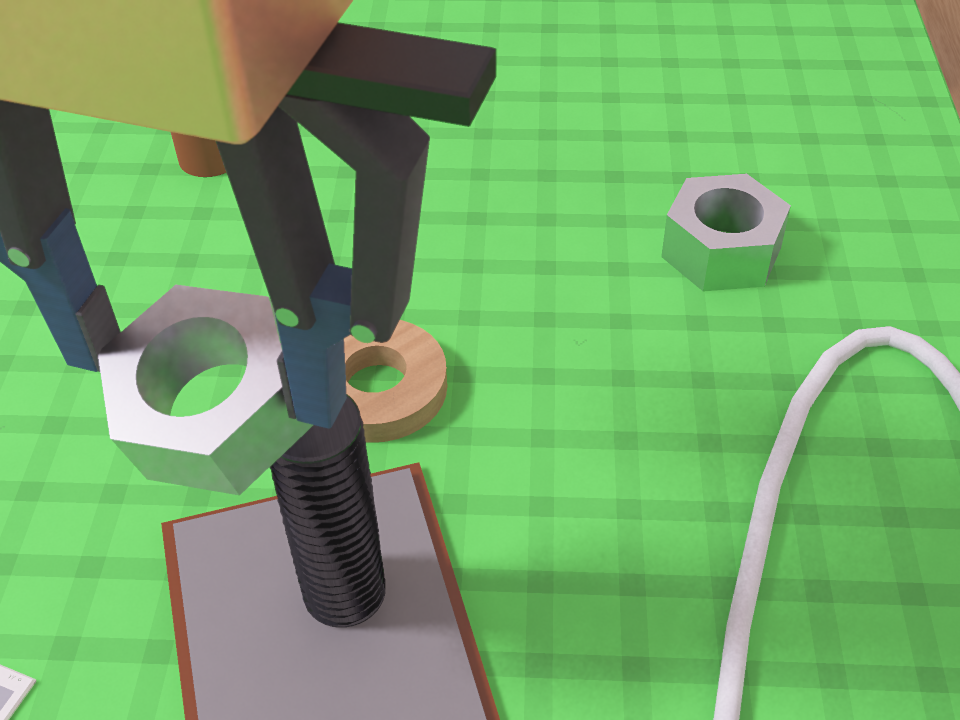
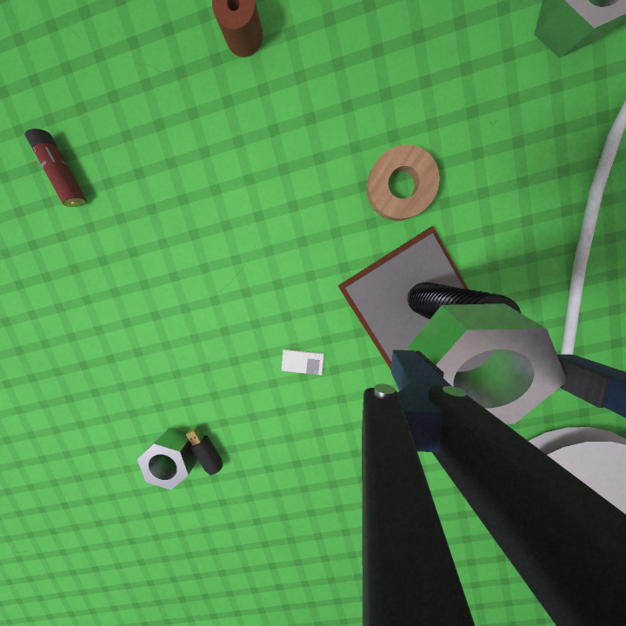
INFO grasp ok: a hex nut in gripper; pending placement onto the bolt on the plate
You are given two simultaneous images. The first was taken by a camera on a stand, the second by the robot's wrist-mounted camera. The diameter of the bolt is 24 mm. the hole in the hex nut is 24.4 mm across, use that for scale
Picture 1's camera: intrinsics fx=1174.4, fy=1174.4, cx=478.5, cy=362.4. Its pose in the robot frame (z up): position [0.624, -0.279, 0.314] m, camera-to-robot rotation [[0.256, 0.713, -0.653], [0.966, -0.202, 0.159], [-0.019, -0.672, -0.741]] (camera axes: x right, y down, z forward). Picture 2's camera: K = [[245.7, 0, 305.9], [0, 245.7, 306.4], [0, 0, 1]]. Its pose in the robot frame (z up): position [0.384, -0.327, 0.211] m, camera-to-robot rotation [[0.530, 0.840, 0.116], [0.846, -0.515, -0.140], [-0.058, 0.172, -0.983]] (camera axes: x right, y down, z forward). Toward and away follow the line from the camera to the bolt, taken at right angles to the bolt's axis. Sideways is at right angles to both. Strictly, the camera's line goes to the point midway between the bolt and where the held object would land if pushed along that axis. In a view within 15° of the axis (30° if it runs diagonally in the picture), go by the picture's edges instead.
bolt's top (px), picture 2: [494, 321]
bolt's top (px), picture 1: [311, 420]
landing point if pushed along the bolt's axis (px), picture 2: [452, 341]

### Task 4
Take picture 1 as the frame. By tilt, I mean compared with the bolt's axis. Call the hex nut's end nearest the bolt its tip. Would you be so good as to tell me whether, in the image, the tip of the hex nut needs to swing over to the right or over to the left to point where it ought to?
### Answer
It needs to swing 10° over to the left.

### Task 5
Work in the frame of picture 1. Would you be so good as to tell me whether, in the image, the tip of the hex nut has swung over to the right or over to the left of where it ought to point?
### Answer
It has swung 10° over to the right.
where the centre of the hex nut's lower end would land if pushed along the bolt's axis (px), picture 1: [228, 433]
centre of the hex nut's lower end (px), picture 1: [222, 411]
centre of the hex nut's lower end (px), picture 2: [463, 347]

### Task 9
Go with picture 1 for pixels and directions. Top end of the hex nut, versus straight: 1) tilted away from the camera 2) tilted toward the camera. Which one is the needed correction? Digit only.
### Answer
1

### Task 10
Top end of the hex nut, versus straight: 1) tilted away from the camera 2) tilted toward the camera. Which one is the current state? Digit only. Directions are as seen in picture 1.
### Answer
2
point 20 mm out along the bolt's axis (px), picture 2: [534, 335]
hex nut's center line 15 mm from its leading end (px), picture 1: [200, 378]
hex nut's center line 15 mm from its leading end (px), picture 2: [483, 370]
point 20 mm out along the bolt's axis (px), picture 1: [299, 362]

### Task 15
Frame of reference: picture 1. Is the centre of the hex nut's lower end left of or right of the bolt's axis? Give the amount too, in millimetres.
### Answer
18.9 mm left
